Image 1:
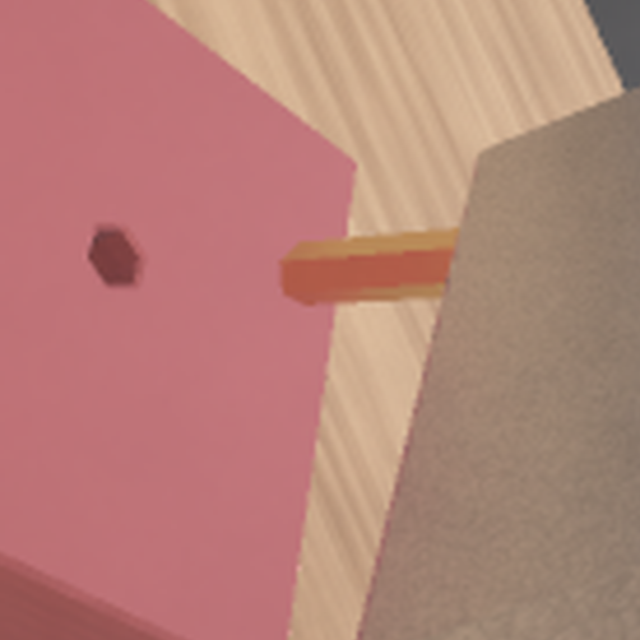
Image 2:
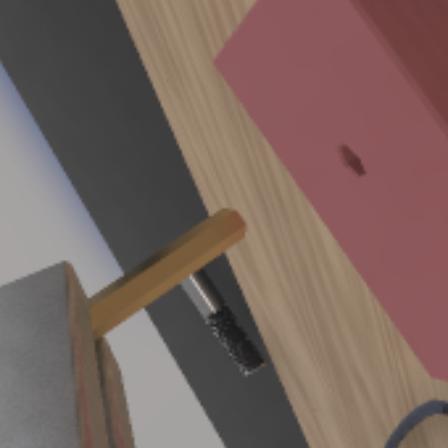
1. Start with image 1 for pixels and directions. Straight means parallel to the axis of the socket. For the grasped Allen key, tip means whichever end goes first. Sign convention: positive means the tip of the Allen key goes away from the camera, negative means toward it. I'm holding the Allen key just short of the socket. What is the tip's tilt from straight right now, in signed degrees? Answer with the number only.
13.7

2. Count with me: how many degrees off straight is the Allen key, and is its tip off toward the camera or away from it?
13.7 degrees, away from the camera.

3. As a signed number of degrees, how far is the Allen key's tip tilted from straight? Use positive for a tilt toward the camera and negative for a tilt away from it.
-13.7°

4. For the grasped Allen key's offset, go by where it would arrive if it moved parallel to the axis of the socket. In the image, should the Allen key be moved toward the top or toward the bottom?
Top

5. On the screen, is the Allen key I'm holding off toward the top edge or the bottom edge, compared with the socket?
bottom

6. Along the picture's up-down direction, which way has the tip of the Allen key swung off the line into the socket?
Upward

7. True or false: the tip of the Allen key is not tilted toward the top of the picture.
False

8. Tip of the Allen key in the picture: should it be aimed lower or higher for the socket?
lower

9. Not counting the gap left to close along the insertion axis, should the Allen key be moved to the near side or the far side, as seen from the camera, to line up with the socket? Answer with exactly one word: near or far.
far
